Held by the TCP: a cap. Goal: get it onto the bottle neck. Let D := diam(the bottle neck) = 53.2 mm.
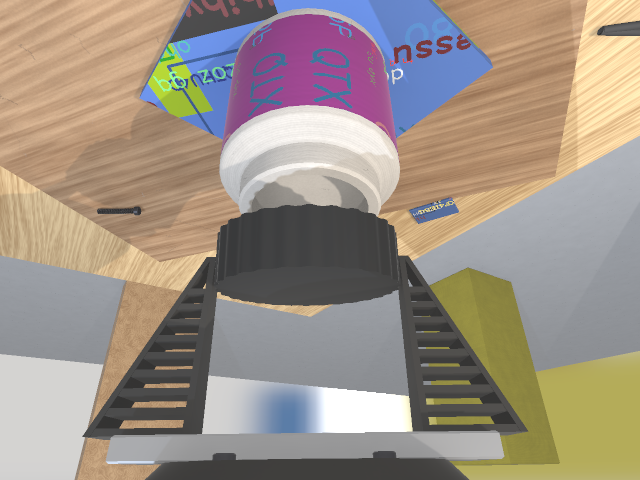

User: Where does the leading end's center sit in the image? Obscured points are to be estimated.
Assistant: (307, 240)
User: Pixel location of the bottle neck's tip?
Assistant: (310, 211)
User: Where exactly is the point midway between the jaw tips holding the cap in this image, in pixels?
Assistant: (307, 260)
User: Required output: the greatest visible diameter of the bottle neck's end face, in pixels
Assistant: 137 px
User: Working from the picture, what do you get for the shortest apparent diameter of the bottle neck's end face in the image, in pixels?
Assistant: 77 px
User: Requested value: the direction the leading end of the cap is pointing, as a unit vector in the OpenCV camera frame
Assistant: [-0.02, -0.95, 0.33]
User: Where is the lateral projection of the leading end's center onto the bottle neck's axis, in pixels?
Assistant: (310, 252)
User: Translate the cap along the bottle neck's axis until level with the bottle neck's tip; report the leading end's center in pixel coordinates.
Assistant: (307, 198)
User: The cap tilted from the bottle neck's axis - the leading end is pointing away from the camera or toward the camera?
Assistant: toward
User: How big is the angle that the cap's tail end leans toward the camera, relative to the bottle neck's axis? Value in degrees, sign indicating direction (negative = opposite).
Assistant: -11
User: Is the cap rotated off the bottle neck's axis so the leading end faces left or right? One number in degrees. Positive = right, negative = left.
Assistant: -1
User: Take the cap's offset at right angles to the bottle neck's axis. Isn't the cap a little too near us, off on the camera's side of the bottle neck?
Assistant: Yes
